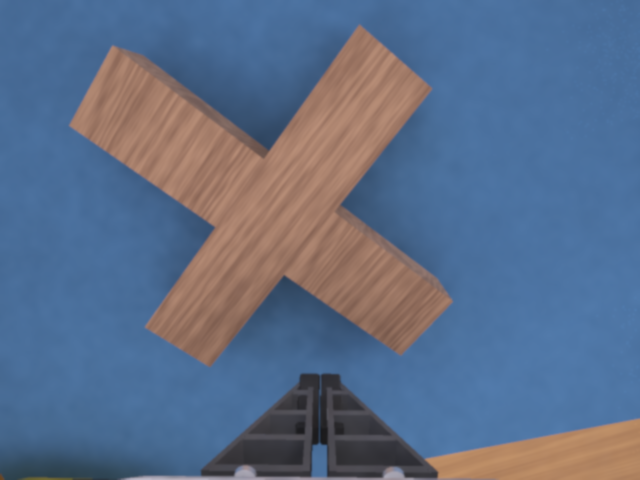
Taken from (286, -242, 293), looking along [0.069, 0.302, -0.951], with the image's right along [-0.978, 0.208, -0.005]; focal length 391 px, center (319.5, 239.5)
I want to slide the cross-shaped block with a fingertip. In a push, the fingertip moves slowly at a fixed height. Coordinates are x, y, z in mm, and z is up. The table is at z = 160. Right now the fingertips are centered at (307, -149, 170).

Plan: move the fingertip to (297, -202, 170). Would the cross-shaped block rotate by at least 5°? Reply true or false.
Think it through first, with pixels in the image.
The push goes from (320, 381) to (314, 245).
In the image, it goes mostly up.
The center of mass is at (277, 212).
The push's line passes right of the center of mass.
Pushing up, right of the center of mass, turns it counterclockwise.
Answer: true
